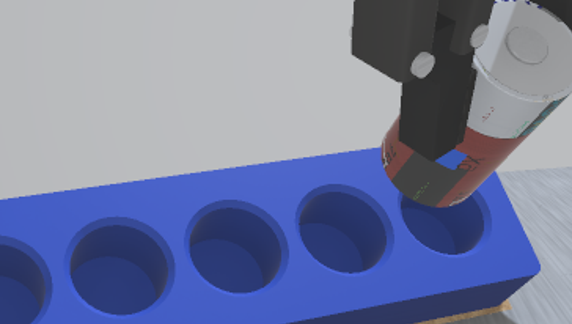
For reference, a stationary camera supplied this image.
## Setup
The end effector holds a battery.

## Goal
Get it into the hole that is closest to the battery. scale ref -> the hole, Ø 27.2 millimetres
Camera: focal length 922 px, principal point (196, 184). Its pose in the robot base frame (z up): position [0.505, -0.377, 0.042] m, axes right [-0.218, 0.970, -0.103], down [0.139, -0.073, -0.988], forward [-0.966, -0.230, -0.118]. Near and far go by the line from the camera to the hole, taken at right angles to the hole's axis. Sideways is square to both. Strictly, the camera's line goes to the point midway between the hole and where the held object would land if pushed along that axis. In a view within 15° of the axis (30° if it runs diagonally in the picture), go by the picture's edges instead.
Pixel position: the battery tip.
(429, 161)
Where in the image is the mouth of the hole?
(344, 228)
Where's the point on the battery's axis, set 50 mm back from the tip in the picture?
(525, 47)
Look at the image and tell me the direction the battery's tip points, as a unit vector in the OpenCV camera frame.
[-0.17, 0.45, 0.88]
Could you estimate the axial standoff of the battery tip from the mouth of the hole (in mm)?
44.8 mm
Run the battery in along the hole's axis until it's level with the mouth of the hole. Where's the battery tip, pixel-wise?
(366, 241)
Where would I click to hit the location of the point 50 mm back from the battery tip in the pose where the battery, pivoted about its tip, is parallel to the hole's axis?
(527, 35)
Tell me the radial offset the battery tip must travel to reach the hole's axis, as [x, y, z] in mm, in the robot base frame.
[0.2, -6.0, 4.1]
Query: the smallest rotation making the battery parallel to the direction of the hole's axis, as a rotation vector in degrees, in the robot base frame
[1, -3, 2]
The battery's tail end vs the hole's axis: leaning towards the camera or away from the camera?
Towards
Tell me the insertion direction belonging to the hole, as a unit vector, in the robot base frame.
[-0.70, -0.42, -0.57]
